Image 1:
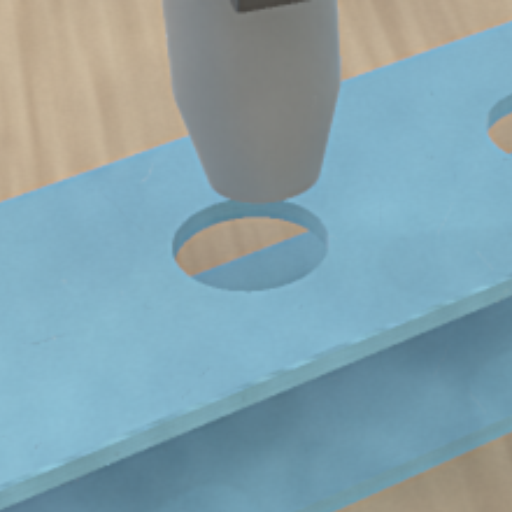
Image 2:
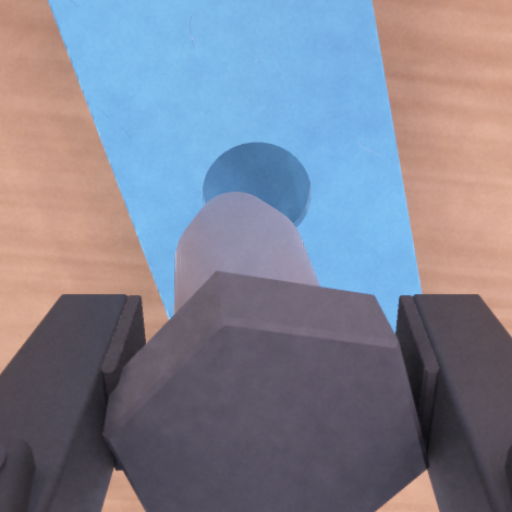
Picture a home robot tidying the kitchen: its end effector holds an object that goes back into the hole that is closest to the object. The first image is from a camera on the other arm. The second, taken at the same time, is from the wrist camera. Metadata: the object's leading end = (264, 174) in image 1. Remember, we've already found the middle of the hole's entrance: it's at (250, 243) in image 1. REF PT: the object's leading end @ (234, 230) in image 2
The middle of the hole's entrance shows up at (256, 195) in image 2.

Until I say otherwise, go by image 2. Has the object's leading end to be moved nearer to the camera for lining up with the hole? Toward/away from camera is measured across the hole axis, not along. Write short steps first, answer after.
Image 2: leading end at (234, 230), hole at (256, 195)
Image 1: leading end at (264, 174), hole at (250, 243)
Let g be the gap along the axis, d the offset away from image 2's camera, and s the offset to the right in image 2
s ≈ -3.9 mm
In image 2 it looks 5.3 mm out along the axis: 0.36 g + 0.93 d + 0.04 s = 5.3
In image 1 it looks 7.8 mm out along the axis: 0.81 g + 0.14 d + 0.57 s = 7.8
Solving: g = 12.2 mm, d = 1.2 mm
Answer: Yes

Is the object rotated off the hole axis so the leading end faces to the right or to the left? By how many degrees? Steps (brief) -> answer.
Leading end at (234, 230)
50 mm back along its center line: (274, 445)
If it were straight, that would be at (232, 449)
The difference has a component of 42.0 px to the right
At about 10.68 px/mm, that's 42.0 / 10.68 = 3.9 mm
Its tail end leans asin(3.9 / 50) = 4° that way, so its leading end points to the left
Answer: 4° left
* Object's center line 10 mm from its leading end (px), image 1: (257, 95)
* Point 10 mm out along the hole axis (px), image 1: (246, 173)
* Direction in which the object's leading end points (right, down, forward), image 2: [-0.12, -0.44, 0.89]
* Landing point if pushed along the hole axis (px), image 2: (235, 202)
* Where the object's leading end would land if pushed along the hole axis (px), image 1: (269, 258)
